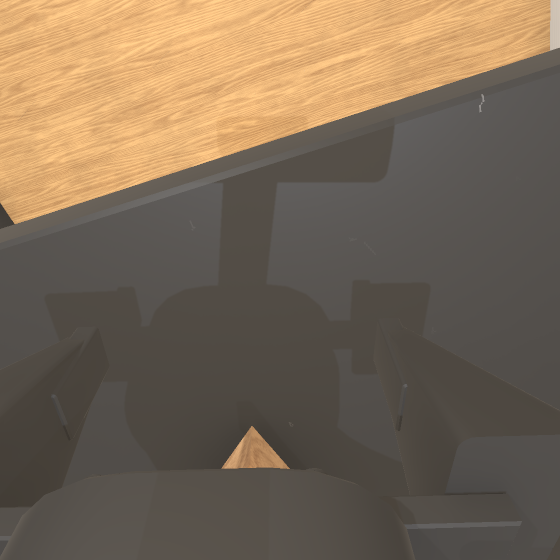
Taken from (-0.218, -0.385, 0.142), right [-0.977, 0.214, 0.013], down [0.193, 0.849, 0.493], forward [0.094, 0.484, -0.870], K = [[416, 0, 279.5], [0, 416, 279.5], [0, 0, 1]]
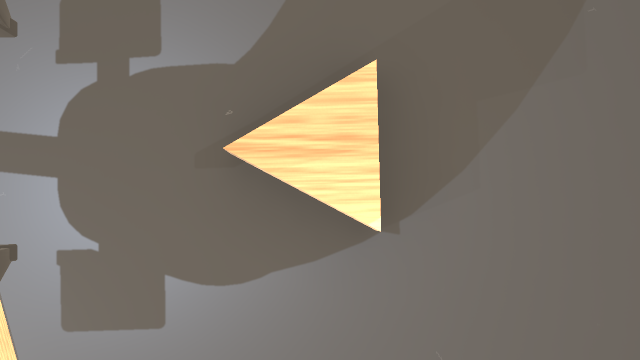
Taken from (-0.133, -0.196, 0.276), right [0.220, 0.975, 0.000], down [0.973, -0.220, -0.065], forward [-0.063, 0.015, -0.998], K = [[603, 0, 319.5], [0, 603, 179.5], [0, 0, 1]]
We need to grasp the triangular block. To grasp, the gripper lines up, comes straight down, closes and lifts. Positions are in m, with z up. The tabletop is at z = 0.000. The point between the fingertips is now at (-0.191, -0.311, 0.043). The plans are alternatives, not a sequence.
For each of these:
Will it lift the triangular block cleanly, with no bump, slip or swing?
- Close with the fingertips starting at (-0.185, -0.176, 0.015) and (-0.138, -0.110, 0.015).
No.
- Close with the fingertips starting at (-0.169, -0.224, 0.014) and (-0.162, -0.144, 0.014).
No.
